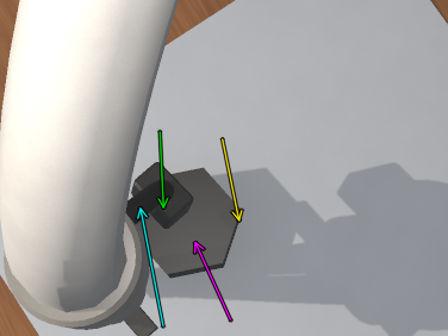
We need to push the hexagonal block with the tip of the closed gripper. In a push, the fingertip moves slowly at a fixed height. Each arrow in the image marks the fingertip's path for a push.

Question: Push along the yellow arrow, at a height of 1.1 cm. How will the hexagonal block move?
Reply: It slides, and turns clockwise by about 15° (seen from above).
